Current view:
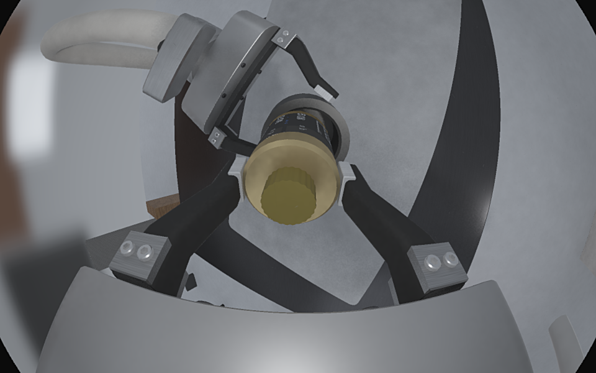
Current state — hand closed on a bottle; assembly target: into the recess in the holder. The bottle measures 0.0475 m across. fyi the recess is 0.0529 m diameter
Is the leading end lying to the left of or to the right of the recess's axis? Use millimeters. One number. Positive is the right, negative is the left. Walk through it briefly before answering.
Leading end at [297, 141], recess at [305, 143]
Gap along the axis ≈ 4.0 mm
Pushed straight in, it lands at [297, 139]
Its miss has a component of 8.3 px to the left
Scale that way ≈ 1.3 px/mm
Offset = 8.3 / 1.3 = 6.4 mm
So: -6.4

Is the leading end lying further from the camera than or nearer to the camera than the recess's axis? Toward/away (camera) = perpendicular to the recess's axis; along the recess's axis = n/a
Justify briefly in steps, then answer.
Leading end at [297, 141], recess at [305, 143]
Gap along the axis ≈ 4.0 mm
Pushed straight in, it lands at [297, 139]
Its miss has a component of 4.0 px nearer to the camera
Scale that way ≈ 1.21 px/mm
Offset = 4.0 / 1.21 = 3.3 mm
So: nearer

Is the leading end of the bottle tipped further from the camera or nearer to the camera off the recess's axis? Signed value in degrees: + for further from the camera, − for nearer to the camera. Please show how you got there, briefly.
Leading end at [297, 141]
50 mm back along its center line: [292, 172]
If it were straight, that would be at [297, 172]
The difference has a component of 0.3 px nearer to the camera
At about 1.65 px/mm, that's 0.3 / 1.65 = 0.2 mm
Its back end leans asin(0.2 / 50) = 0° that way
So: 0

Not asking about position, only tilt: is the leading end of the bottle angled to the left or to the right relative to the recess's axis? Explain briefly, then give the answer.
Leading end at [297, 141]
50 mm back along its center line: [292, 172]
If it were straight, that would be at [297, 172]
The difference has a component of 4.6 px to the left
At about 1.87 px/mm, that's 4.6 / 1.87 = 2.5 mm
Its back end leans asin(2.5 / 50) = 3° that way, so its leading end points to the right
So: right

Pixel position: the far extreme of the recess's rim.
[307, 172]

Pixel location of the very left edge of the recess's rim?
[271, 145]

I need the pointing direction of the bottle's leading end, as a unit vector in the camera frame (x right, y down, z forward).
[0.04, -0.53, 0.85]

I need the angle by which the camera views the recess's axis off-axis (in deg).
20 degrees

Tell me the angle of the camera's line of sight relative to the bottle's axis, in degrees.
20 degrees

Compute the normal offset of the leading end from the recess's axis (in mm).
7.2 mm
